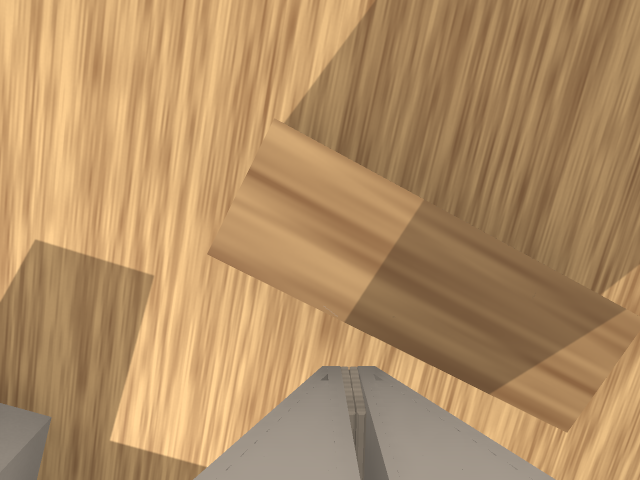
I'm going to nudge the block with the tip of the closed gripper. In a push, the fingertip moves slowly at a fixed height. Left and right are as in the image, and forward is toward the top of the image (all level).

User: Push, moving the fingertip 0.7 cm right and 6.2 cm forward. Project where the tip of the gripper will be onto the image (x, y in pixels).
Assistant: [382, 158]

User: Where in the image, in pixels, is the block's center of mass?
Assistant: [415, 267]

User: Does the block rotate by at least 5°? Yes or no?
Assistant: Yes

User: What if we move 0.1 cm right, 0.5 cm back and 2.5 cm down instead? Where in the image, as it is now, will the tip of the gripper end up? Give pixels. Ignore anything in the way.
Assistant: [343, 369]

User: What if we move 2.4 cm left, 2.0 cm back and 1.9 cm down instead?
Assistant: [266, 423]
